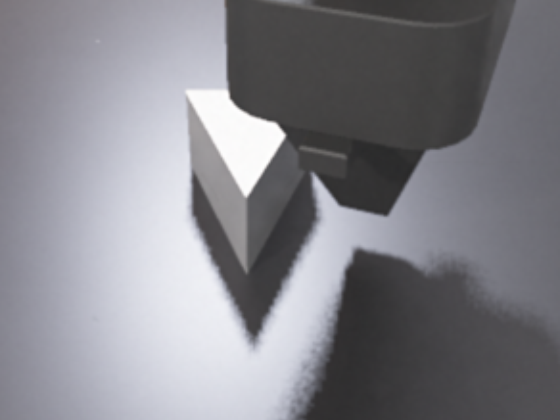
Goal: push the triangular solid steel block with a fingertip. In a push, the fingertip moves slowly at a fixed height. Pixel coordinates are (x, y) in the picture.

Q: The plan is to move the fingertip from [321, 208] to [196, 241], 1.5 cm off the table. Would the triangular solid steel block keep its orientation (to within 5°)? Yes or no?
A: No
